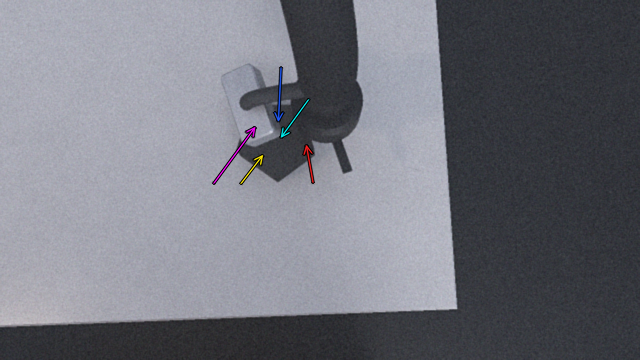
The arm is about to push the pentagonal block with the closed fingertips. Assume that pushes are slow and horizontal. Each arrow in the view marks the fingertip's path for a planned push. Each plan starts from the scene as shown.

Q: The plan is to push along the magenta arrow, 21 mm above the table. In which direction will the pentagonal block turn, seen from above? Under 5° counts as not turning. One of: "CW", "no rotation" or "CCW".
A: CW

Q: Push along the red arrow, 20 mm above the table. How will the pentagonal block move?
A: It slides, and turns counterclockwise by about 30° (seen from above).
